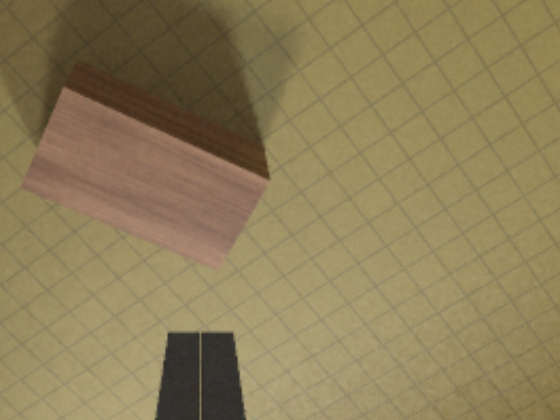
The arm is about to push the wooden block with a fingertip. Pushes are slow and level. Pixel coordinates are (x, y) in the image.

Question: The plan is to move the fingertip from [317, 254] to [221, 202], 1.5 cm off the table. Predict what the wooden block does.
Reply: It slides along with almost no turn.
